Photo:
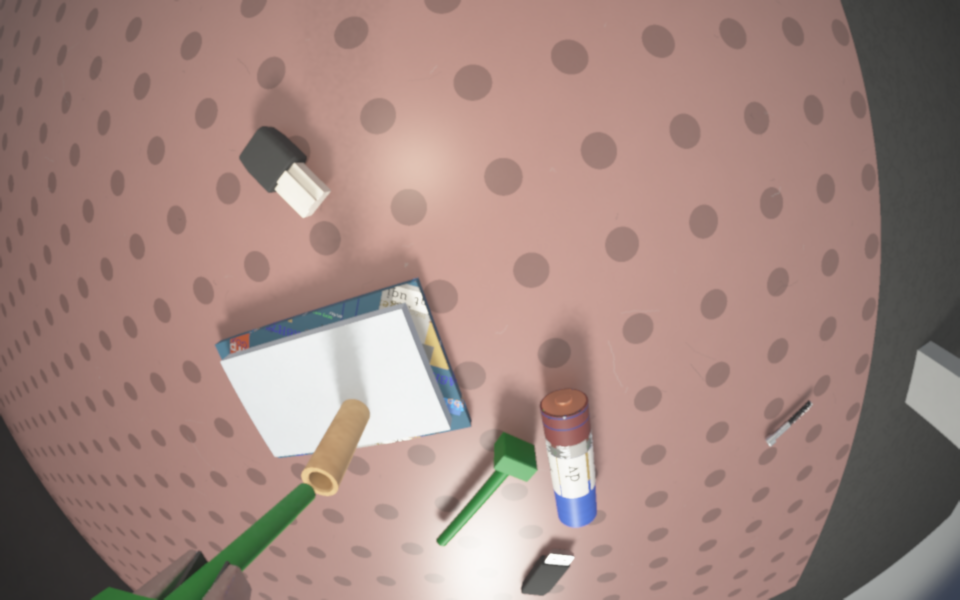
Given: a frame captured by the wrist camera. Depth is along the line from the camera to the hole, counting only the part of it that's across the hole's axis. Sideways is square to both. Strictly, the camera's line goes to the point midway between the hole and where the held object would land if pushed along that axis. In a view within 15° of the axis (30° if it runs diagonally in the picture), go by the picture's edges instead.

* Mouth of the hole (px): (319, 482)
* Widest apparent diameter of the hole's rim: 26 px
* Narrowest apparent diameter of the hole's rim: 15 px
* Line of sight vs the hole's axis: 51°
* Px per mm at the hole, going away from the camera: 1.9
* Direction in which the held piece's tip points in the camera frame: [0.04, 0.03, 1.00]
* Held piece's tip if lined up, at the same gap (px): (310, 500)
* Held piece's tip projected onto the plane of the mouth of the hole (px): (316, 473)

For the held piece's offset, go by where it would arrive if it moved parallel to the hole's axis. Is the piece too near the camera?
Yes

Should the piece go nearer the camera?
No

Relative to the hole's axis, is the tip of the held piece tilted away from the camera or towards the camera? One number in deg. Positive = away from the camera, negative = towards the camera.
18

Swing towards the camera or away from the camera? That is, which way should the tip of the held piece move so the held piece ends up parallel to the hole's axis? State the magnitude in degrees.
18° towards

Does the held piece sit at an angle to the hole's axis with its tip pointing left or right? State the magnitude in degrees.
11° right

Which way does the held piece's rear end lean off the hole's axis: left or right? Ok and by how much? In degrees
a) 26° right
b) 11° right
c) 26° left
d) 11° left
d

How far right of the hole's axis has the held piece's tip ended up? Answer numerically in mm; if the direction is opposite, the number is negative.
-2

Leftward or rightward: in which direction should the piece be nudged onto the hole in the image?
Rightward
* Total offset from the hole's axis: 4 mm
